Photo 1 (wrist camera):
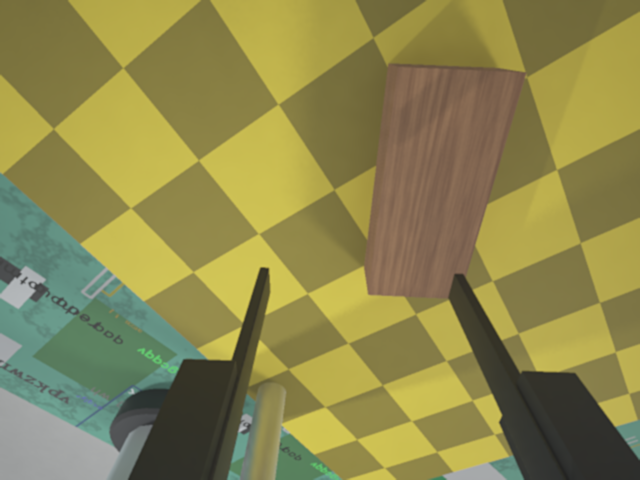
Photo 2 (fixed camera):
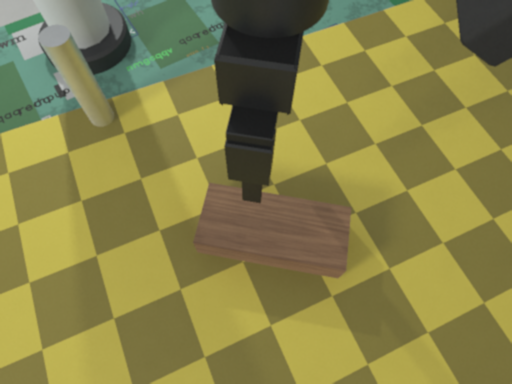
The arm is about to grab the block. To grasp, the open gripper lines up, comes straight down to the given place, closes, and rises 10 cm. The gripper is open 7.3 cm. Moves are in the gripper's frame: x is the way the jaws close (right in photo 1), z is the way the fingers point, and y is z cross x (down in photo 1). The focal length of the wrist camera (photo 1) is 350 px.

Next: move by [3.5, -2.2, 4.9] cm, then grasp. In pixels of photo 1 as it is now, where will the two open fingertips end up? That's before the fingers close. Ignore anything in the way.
[352, 186] and [500, 191]

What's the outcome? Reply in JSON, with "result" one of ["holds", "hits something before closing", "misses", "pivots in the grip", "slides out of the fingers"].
{"result": "holds"}
